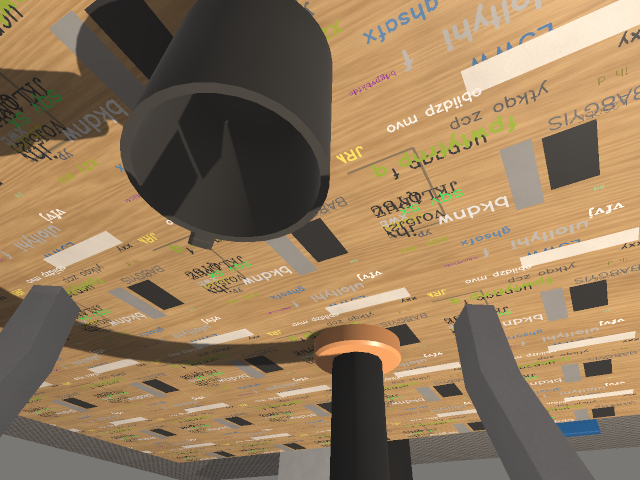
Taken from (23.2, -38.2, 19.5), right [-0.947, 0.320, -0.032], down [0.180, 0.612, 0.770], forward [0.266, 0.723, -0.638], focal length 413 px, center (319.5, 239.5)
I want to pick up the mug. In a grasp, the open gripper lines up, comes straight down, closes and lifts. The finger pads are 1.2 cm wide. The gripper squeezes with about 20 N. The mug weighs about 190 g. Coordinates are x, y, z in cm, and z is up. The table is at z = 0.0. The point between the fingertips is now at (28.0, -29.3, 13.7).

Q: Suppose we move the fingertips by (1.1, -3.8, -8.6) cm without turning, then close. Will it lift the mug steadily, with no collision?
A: No.

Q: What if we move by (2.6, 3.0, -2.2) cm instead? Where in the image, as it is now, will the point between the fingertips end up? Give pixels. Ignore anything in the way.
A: (243, 304)

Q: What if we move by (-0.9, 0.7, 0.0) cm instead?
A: (306, 314)

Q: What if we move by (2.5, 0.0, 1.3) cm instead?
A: (176, 361)

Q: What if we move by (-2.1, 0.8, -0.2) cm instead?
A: (346, 304)
